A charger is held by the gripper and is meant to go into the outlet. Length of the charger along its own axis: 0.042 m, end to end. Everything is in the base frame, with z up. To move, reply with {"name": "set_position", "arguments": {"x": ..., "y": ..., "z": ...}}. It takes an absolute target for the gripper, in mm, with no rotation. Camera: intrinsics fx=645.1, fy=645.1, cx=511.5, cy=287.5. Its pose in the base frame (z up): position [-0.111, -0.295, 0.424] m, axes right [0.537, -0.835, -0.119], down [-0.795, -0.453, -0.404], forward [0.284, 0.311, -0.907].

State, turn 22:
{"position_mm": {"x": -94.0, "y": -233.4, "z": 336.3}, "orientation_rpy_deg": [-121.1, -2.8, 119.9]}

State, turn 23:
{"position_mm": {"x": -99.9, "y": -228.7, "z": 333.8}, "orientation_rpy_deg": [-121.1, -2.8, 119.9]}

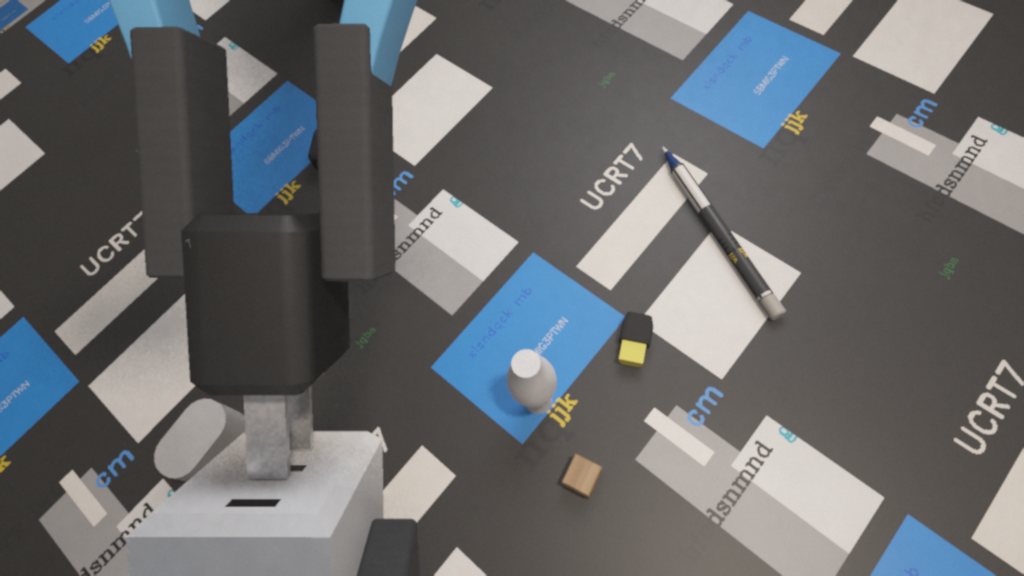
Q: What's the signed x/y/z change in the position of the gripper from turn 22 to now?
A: {"x": -5.9, "y": 4.7, "z": -2.5}
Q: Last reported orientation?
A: [-121.1, -2.8, 119.9]
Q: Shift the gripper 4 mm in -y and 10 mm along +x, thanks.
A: {"name": "set_position", "arguments": {"x": -89.9, "y": -232.7, "z": 333.8}}
